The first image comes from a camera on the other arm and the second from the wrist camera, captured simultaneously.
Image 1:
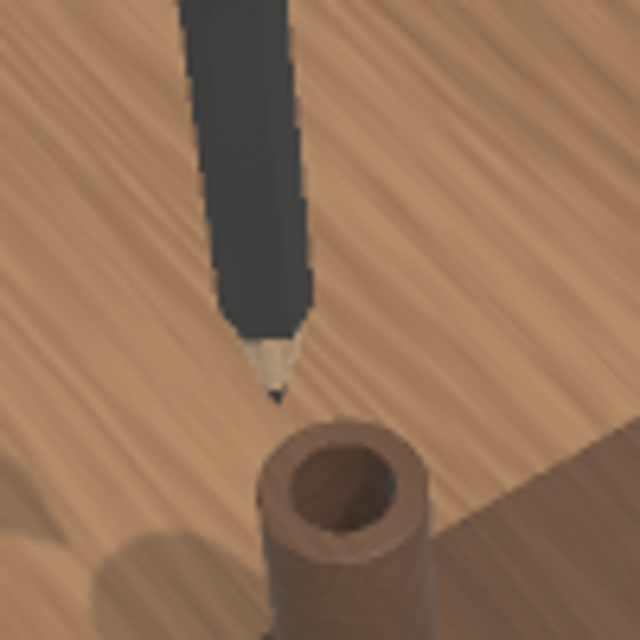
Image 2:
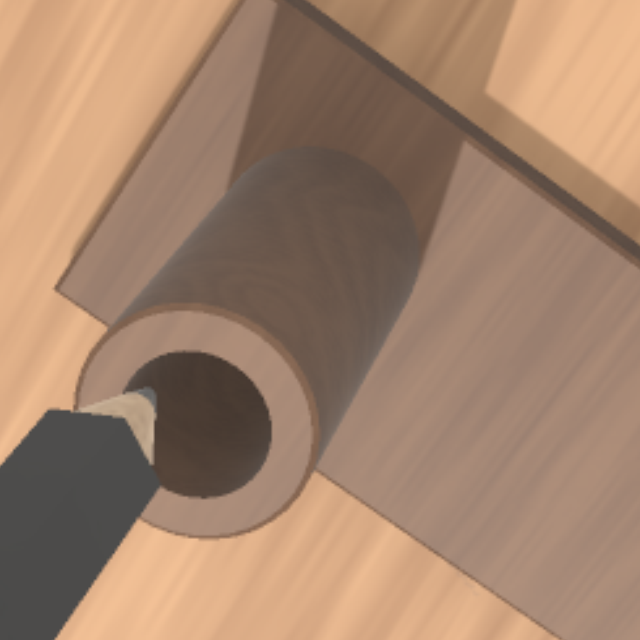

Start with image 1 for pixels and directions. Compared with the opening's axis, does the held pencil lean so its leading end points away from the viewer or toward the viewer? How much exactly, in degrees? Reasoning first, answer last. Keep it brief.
If it were straight, the held pencil would be seen about 36° from end-on
It's seen about 36° from end-on
Its tail end leans 36 - 36 = 0°
Final answer: 0 deg
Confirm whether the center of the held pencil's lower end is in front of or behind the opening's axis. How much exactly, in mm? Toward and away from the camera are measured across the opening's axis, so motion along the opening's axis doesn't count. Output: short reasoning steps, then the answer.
Image 1: leading end at [277, 401], opening at [342, 487]
Image 2: leading end at [148, 394], opening at [195, 425]
Let g be the gap along the axis, d the offset away from image 1's camera, and s the offset to the right in image 1
s ≈ -4.9 mm
In image 1 it looks 7.9 mm out along the axis: 0.56 g + 0.83 d + 0.01 s = 7.9
In image 2 it looks 0.1 mm out along the axis: 0.4 g - 0.81 d + 0.43 s = 0.1
Solving: g = 10.5 mm, d = 2.5 mm
Final answer: behind, 2.5 mm
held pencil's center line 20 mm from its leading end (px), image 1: [261, 256]
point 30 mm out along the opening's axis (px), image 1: [324, 277]
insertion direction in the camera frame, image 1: [0.02, 0.60, 0.80]
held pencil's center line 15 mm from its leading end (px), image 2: [78, 486]
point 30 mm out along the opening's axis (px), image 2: [61, 617]
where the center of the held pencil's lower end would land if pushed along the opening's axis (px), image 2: [190, 339]
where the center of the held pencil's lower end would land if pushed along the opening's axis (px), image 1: [285, 470]
